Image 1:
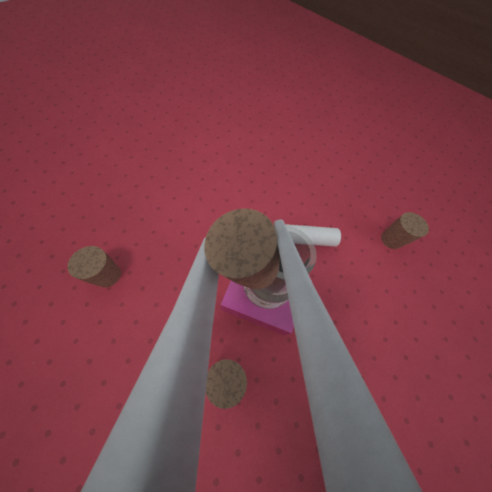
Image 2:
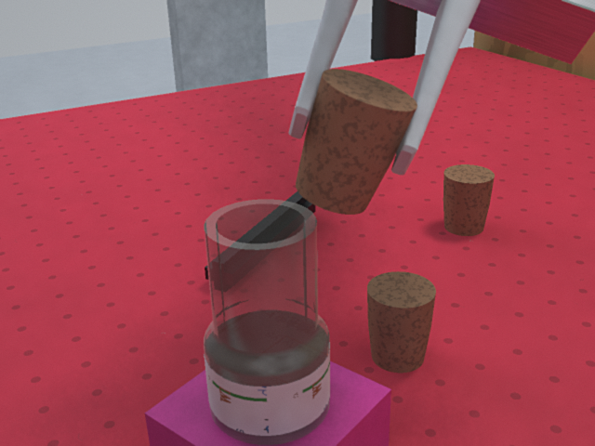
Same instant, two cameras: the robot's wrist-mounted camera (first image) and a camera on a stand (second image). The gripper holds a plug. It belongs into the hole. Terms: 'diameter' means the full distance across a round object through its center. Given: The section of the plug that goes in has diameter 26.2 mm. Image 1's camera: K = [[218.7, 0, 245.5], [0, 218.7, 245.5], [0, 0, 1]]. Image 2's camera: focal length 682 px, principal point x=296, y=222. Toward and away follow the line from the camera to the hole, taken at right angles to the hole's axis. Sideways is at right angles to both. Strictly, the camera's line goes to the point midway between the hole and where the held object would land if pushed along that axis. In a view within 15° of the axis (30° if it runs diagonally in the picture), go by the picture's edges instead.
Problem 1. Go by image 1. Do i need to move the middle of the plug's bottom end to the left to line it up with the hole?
no
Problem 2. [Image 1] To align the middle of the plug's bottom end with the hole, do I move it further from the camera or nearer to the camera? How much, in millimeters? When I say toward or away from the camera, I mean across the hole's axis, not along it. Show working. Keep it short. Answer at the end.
Image 1: bottom at x=256, y=267, hole at x=287, y=251
Image 2: bottom at x=331, y=194, hole at x=260, y=222
Let g be the gap along the axis, d the offset away from image 1's camera, and s the offset to the right in image 1
s ≈ -10.7 mm
In image 1 it looks -14.7 mm out along the axis: 0.48 g + 0.87 d + 0.08 s = -14.7
In image 2 it looks 7.2 mm out along the axis: 0.9 g - 0.29 d + 0.34 s = 7.2
Solving: g = 5.9 mm, d = -19.2 mm
=> 19.2 mm further
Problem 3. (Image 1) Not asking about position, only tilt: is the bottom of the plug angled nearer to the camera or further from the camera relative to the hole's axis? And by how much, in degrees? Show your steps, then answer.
Bottom at x=256, y=267
30 mm back along its center line: x=242, y=245
If it were straight, that would be at x=266, y=240
The difference has a component of 13.6 px nearer to the camera
At about 2.34 px/mm, that's 13.6 / 2.34 = 5.8 mm
Its rear end leans asin(5.8 / 30) = 11° that way, so its bottom points further from the camera
=> 11° further
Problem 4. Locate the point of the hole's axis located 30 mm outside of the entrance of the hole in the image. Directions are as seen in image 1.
x=304, y=223
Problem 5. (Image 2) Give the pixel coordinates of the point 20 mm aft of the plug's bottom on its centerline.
x=353, y=134
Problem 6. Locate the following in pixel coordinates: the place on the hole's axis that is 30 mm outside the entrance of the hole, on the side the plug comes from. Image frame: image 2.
x=255, y=125
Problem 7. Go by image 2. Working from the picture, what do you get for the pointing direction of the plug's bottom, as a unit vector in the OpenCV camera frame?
[-0.29, 0.84, 0.46]
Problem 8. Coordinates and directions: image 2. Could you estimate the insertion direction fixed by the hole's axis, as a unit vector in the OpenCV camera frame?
[0.02, 0.89, 0.45]
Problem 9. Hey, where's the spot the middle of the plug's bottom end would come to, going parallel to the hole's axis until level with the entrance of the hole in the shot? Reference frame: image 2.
x=331, y=212
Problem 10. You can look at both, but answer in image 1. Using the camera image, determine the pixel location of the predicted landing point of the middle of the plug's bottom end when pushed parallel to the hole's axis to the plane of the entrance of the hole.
x=255, y=270
